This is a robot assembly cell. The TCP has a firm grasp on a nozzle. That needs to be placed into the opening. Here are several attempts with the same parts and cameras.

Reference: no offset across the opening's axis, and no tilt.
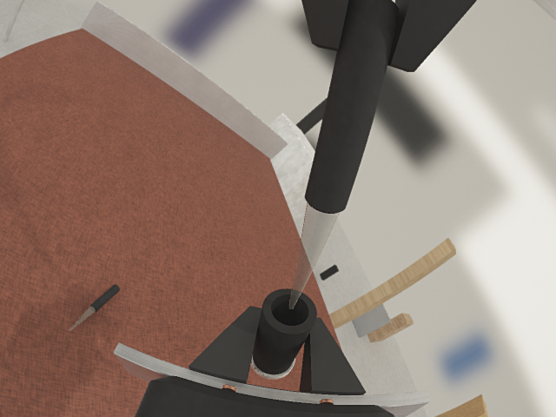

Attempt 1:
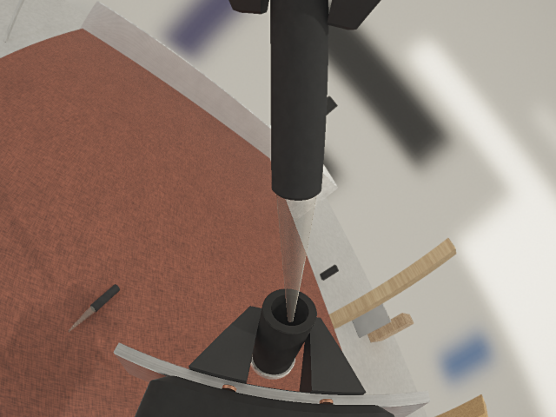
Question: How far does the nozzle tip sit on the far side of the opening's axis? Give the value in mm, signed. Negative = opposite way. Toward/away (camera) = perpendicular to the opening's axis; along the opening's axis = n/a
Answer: -10.8

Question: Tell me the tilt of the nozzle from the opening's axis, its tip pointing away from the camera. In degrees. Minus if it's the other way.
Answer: -2

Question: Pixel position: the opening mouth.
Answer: (290, 309)

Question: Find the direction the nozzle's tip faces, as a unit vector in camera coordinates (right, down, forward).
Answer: [0.00, 0.88, 0.48]

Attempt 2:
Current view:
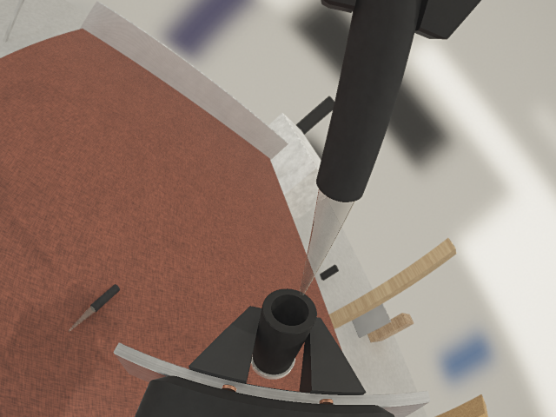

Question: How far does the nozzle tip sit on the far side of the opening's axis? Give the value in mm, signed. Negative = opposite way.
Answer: 2.0

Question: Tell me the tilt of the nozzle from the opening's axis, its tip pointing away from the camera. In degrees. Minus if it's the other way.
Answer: 8

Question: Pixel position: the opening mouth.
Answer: (290, 309)

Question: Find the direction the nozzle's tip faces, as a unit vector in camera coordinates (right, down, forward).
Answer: [-0.11, 0.75, 0.65]

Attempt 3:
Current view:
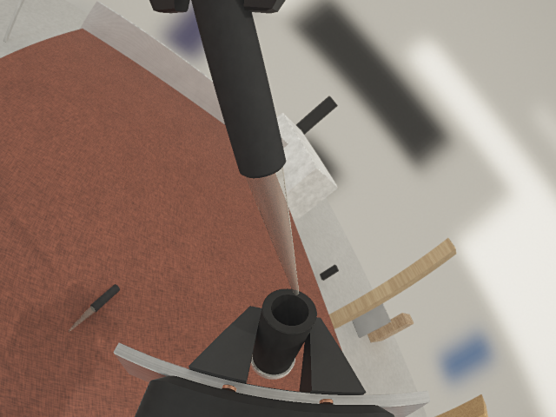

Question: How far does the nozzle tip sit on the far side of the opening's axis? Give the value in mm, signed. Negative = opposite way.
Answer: -1.3

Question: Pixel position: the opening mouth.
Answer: (290, 309)

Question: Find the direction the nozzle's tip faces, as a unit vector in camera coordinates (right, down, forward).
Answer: [0.21, 0.82, 0.53]

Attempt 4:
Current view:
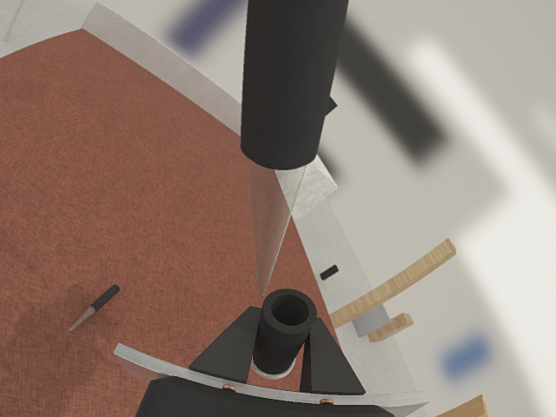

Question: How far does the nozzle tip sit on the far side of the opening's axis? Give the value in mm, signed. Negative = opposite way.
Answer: -14.3

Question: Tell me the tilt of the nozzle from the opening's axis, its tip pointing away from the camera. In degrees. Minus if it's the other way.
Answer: 12

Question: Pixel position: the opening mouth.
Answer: (290, 309)

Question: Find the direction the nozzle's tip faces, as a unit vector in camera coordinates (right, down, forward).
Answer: [-0.10, 0.70, 0.70]

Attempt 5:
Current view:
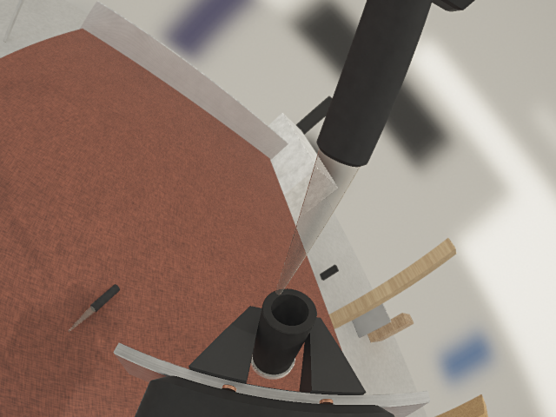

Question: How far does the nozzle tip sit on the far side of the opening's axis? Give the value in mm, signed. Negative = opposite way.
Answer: -8.8

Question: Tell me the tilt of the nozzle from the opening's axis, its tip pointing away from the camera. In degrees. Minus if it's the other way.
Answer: 1

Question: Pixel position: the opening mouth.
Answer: (290, 309)

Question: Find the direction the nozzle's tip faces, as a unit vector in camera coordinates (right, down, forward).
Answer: [-0.27, 0.78, 0.56]

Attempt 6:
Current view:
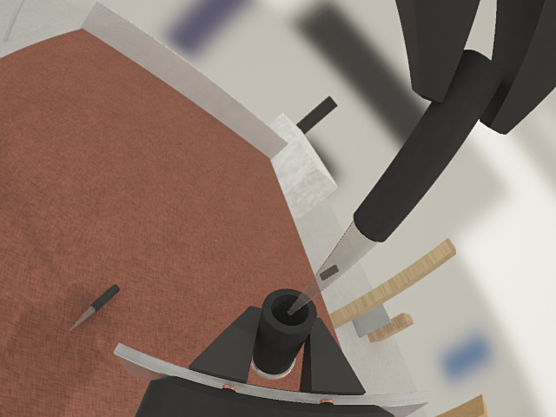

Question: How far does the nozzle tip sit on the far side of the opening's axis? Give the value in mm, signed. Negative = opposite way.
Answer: -2.0

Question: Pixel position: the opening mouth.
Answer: (290, 309)

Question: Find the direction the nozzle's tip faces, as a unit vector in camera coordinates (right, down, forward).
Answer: [-0.41, 0.73, 0.55]

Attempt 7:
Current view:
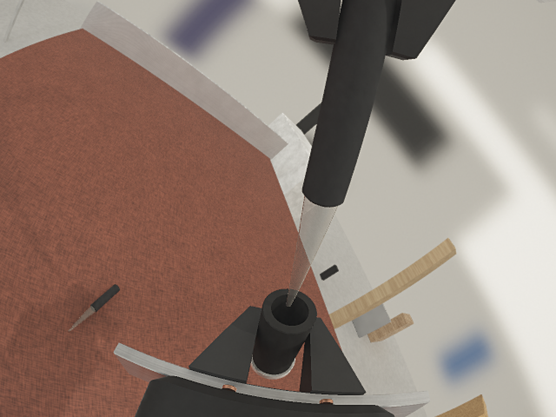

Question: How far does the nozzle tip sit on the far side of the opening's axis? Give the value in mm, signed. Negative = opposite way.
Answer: -0.6

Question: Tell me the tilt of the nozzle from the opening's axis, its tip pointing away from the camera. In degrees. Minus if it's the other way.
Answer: 0

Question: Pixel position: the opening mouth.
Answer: (290, 309)

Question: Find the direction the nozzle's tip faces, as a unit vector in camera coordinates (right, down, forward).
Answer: [-0.16, 0.83, 0.54]
